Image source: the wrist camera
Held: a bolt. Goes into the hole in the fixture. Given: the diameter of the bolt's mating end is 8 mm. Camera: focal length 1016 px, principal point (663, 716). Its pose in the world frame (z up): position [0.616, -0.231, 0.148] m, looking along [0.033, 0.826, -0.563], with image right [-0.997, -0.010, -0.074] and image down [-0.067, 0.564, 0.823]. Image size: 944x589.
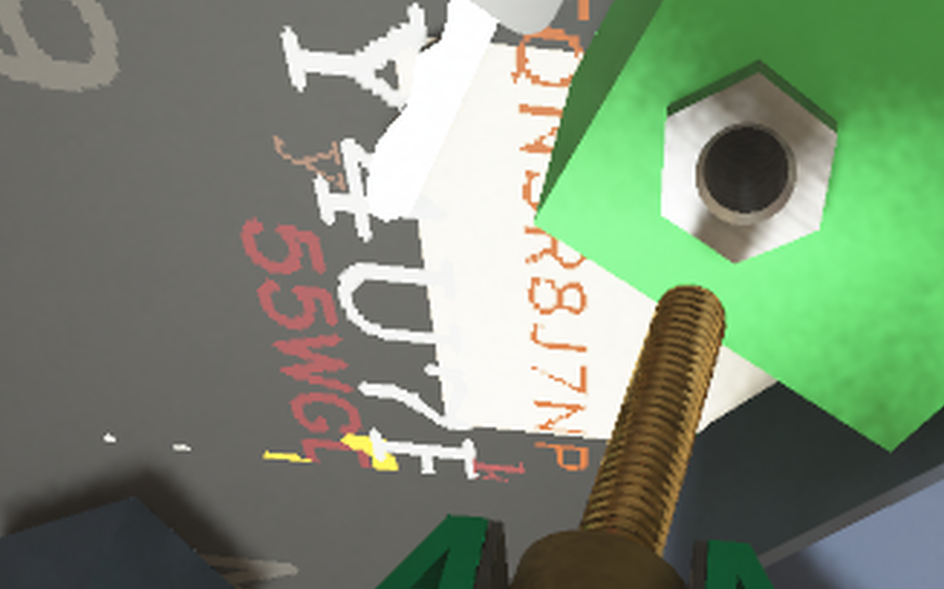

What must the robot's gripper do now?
Swing the bolt's back end 7° to the right, pivoting on its tip. Move the bolt 4.5 mm to the right and 10.6 mm toward the viewer. Then guide it straight in.
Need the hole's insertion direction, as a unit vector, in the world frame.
[0.00, 0.00, -1.00]
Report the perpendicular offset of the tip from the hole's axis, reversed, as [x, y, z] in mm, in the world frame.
[-4.7, -10.5, 0.0]
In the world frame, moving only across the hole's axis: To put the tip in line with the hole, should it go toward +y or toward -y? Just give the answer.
-y
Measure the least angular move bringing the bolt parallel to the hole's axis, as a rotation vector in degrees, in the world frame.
[0, -7, 0]
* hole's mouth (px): (745, 175)
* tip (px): (691, 315)
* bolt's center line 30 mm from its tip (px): (630, 509)
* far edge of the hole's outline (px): (741, 217)
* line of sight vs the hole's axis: 28°
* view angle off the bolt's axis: 35°
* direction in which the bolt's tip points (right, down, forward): [0.20, -0.81, 0.56]
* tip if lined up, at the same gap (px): (743, 223)
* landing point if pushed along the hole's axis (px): (696, 267)
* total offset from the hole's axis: 11.5 mm
